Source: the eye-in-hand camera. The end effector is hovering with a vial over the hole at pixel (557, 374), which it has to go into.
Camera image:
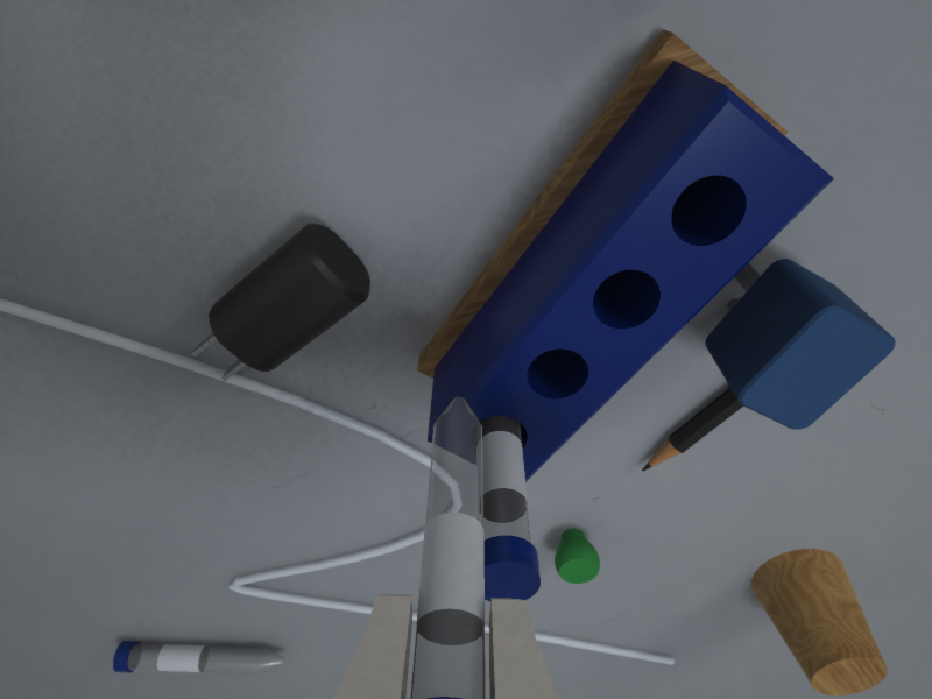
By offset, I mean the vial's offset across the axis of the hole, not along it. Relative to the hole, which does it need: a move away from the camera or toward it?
toward
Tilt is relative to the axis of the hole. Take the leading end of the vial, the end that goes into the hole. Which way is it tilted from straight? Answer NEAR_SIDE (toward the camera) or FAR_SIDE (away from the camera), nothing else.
NEAR_SIDE
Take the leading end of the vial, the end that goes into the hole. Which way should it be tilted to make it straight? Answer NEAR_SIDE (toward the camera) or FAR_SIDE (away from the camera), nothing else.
FAR_SIDE
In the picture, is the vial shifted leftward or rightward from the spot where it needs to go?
It's shifted leftward.
